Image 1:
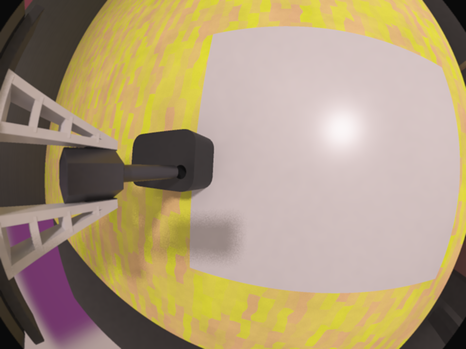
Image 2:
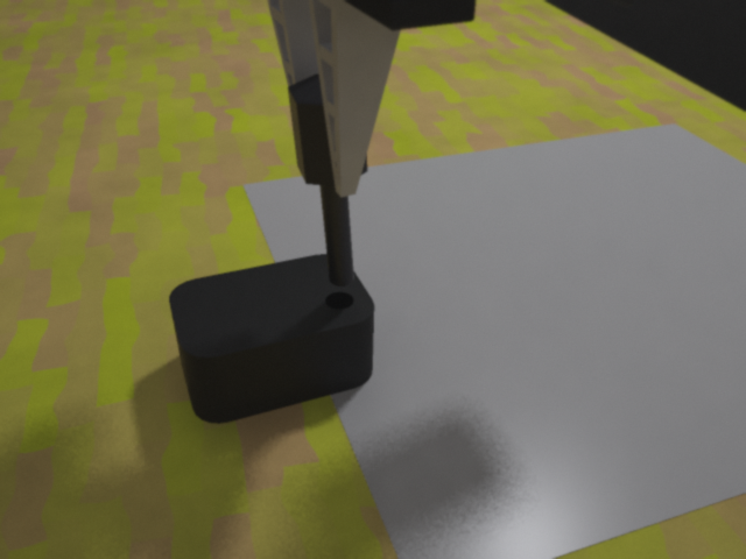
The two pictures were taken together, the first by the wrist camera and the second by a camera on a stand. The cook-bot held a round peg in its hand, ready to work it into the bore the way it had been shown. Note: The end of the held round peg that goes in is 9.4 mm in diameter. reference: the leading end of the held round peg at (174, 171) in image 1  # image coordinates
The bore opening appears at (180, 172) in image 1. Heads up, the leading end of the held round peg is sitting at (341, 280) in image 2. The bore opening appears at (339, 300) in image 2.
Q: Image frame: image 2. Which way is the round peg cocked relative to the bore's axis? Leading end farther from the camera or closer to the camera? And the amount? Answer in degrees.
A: farther, 3.5 degrees
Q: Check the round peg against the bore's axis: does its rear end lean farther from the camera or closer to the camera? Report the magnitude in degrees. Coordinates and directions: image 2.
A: closer, 3.5 degrees
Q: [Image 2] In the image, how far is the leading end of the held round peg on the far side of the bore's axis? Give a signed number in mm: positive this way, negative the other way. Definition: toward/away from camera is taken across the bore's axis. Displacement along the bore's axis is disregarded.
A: 0
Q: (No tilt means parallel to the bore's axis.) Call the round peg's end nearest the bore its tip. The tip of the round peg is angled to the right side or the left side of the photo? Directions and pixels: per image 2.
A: It is angled to the right side.
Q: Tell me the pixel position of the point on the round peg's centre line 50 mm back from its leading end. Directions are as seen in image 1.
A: (109, 174)
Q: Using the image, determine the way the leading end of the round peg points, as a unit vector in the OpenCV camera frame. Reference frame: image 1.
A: [0.38, -0.03, 0.92]
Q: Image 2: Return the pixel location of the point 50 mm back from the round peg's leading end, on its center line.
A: (331, 162)
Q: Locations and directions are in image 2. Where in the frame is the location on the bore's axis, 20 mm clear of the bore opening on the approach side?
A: (339, 256)
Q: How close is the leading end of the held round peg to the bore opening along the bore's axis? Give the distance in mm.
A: 9 mm
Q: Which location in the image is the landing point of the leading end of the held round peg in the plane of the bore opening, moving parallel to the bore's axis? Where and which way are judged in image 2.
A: (342, 299)
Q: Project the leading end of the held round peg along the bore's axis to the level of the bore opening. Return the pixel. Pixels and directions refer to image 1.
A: (181, 171)
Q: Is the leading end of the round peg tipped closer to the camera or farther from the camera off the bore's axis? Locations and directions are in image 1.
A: closer
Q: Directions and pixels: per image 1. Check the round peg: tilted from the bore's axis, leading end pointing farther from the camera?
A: no
